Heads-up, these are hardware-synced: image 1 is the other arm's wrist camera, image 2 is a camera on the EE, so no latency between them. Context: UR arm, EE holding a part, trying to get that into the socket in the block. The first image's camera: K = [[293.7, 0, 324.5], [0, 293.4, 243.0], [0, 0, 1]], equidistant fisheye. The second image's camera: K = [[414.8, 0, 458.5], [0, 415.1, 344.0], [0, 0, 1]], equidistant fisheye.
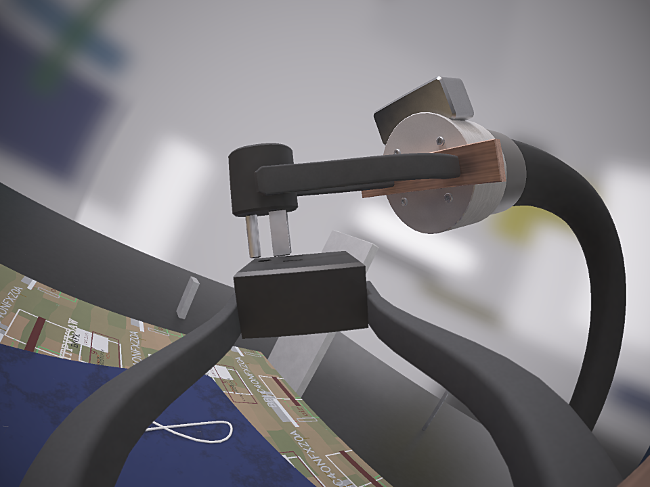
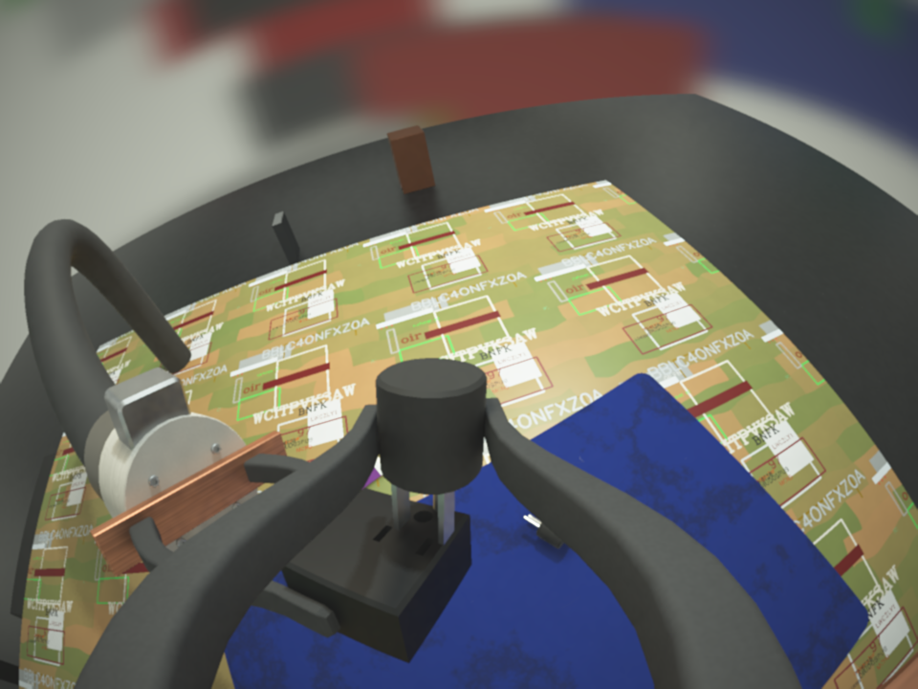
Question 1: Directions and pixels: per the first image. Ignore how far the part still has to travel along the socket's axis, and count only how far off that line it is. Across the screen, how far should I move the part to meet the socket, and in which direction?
3.6 mm to the right
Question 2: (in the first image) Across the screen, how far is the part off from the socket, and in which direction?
3.6 mm to the left
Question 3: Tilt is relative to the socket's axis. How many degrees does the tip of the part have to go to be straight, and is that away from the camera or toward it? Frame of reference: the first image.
3°, away from the camera
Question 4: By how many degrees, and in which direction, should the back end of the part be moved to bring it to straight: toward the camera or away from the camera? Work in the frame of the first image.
3°, toward the camera
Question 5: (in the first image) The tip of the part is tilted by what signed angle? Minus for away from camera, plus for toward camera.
+3°
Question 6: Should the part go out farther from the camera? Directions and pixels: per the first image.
No
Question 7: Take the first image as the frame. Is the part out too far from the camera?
Yes
